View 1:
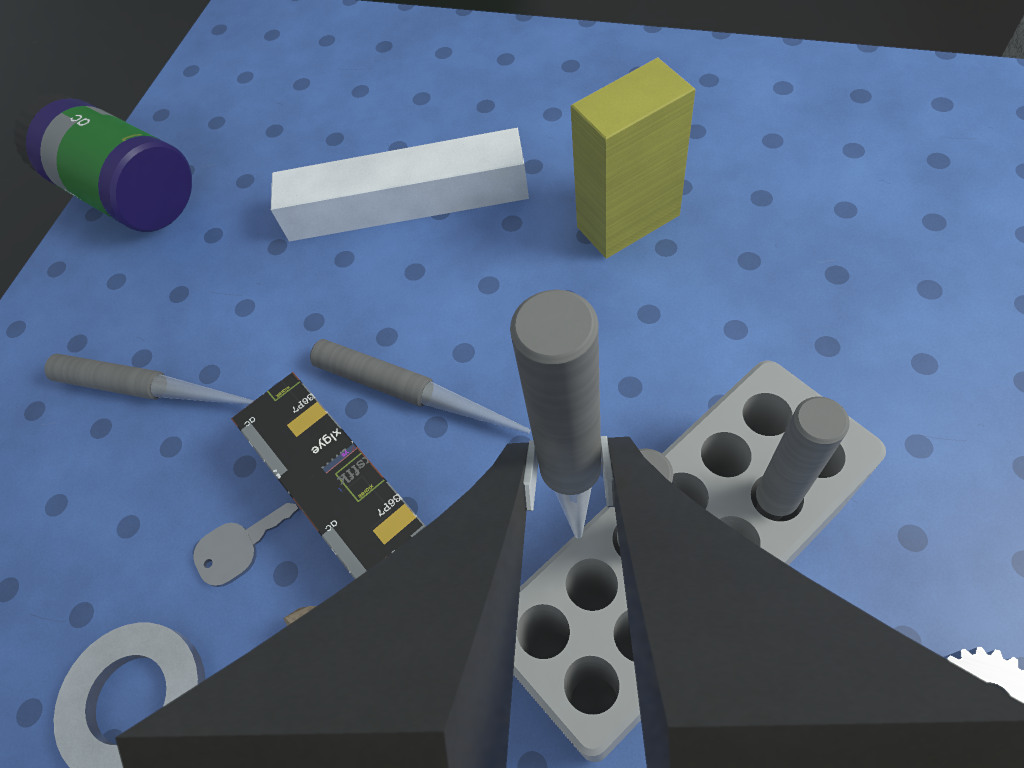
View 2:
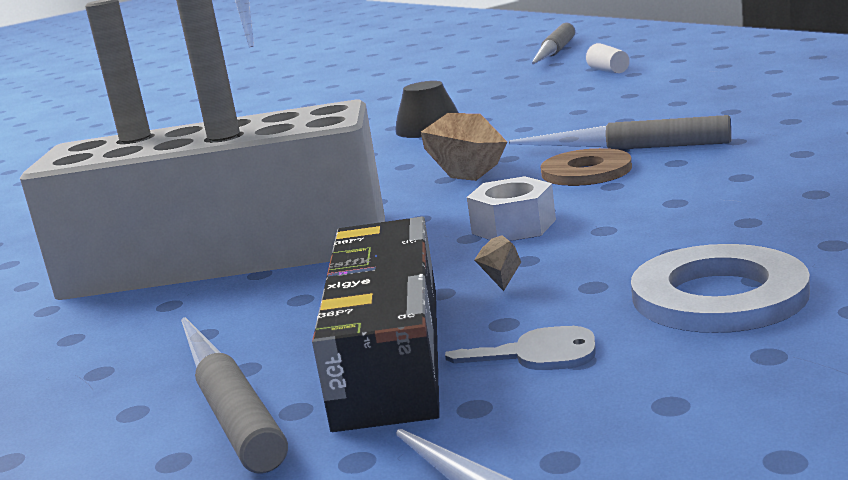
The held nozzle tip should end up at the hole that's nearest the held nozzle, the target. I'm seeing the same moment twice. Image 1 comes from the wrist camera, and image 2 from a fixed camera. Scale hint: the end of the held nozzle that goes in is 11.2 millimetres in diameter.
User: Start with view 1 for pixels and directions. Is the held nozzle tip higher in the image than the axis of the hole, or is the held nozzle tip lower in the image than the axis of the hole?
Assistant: higher

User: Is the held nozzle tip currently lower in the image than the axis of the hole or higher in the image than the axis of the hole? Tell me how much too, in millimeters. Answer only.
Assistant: 5.6 mm higher

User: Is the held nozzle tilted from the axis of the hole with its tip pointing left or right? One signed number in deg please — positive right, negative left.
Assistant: 0
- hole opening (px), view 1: (591, 584)
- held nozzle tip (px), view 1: (578, 534)
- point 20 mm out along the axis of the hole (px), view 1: (590, 568)
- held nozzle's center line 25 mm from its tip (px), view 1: (575, 506)
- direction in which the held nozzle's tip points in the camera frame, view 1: [0.12, 0.47, 0.88]
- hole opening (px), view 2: (274, 129)
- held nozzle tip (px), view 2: (251, 46)
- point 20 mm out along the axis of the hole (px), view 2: (265, 83)
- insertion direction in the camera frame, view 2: [0.15, 0.93, 0.34]
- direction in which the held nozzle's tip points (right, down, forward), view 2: [0.15, 0.93, 0.34]
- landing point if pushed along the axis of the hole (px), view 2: (269, 133)
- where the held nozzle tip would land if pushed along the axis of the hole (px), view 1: (582, 567)

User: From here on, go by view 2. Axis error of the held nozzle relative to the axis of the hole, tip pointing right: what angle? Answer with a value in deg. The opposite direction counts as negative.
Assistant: 0
